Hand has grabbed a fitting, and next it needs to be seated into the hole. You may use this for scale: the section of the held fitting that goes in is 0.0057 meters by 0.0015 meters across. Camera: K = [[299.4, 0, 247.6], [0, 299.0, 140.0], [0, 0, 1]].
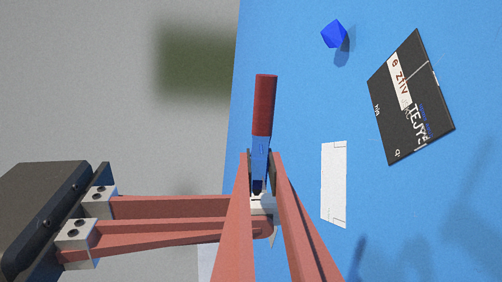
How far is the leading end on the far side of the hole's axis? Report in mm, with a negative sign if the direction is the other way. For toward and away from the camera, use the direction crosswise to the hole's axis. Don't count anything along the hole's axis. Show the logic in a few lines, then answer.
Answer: Leading end at [256, 195], hole at [255, 199]
Gap along the axis ≈ 8.4 mm
Pushed straight in, it lands at [256, 207]
Its miss has a component of 7.2 px towards the camera
Scale that way ≈ 1.04 px/mm
Offset = 7.2 / 1.04 = 6.9 mm
So: -6.9
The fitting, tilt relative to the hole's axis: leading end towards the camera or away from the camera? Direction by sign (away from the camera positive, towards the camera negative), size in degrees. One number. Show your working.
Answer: Leading end at [256, 195]
50 mm back along its center line: [263, 113]
If it were straight, that would be at [257, 115]
The difference has a component of 2.6 px away from the camera
At about 0.71 px/mm, that's 2.6 / 0.71 = 3.7 mm
Its rear end leans asin(3.7 / 50) = 4° that way, so its leading end points towards the camera
So: -4
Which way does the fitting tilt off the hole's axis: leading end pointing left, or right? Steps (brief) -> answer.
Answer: Leading end at [256, 195]
50 mm back along its center line: [263, 113]
If it were straight, that would be at [257, 115]
The difference has a component of 6.5 px right
At about 1.94 px/mm, that's 6.5 / 1.94 = 3.4 mm
Its rear end leans asin(3.4 / 50) = 4° that way, so its leading end points left
So: Left
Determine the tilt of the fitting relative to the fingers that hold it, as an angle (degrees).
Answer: 92 degrees
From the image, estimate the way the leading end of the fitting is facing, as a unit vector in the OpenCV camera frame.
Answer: [-0.06, 0.93, 0.37]
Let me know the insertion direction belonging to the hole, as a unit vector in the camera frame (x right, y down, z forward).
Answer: [0.01, 0.90, 0.44]
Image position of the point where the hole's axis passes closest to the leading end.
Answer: [255, 188]
